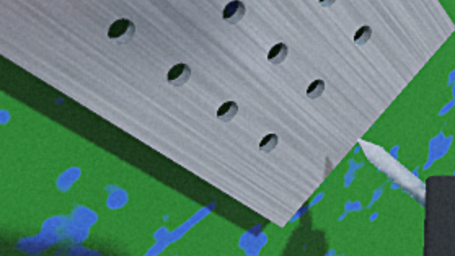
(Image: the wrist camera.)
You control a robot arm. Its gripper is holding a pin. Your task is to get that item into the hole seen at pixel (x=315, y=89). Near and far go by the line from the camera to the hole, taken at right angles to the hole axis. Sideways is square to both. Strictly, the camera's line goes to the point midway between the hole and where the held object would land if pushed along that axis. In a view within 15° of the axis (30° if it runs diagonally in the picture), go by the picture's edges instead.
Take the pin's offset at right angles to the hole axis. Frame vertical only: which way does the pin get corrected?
Toward the top

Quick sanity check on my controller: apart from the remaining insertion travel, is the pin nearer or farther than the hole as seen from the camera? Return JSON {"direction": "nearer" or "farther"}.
{"direction": "farther"}
